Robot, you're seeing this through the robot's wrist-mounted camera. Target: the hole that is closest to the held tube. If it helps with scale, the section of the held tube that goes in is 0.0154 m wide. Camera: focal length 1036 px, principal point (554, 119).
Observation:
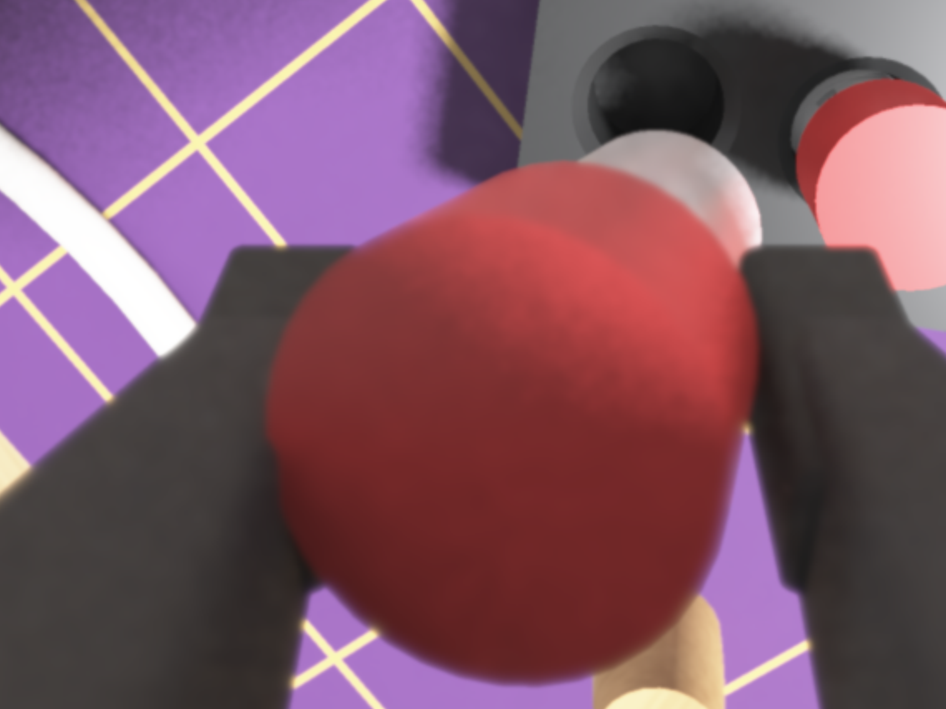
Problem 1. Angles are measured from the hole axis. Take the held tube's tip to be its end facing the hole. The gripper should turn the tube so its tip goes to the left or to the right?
So the tip goes to the left.

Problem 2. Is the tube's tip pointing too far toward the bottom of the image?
Yes
